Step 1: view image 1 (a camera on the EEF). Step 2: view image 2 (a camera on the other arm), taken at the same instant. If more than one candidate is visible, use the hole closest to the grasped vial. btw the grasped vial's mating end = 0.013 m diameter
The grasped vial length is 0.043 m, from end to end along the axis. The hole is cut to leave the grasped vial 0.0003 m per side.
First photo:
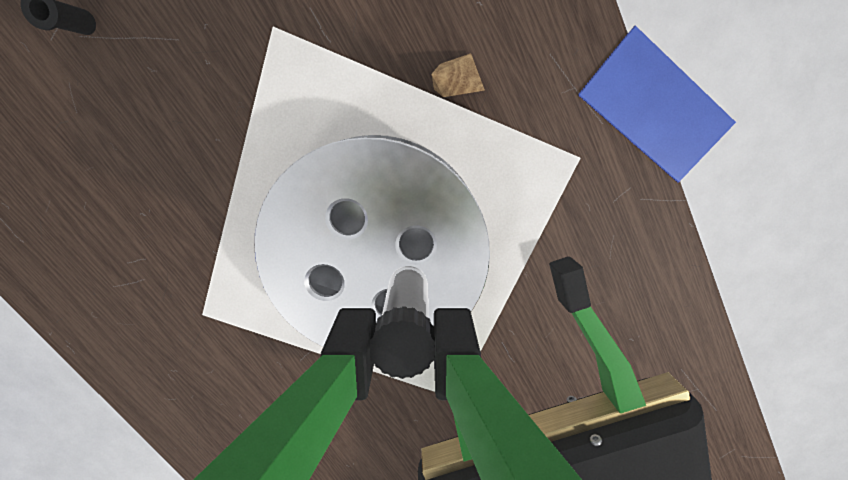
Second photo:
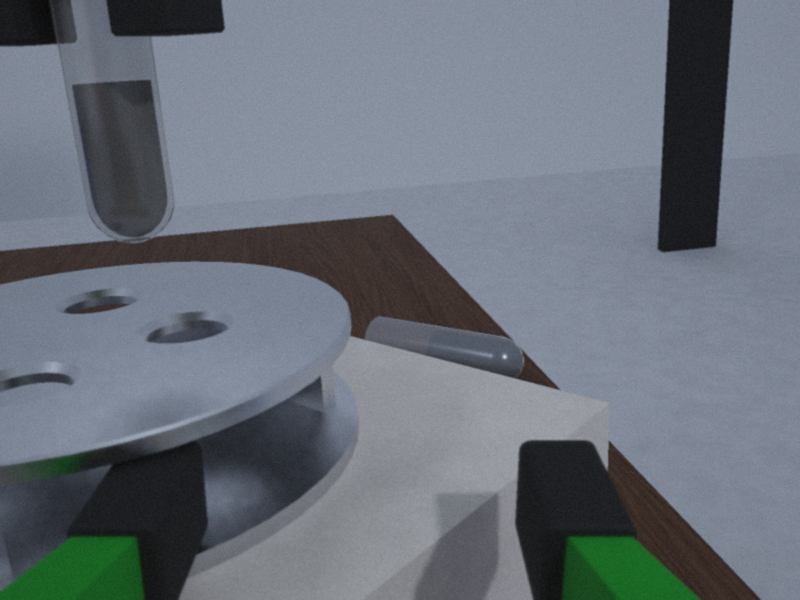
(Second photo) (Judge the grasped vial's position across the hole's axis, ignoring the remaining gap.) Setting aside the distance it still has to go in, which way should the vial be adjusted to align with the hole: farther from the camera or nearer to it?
Farther
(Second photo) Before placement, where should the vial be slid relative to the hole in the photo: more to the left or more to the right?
It should be slid more to the right.
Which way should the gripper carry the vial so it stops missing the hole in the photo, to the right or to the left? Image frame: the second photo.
It should carry it to the right.
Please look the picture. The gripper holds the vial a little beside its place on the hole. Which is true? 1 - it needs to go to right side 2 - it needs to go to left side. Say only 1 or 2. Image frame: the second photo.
1
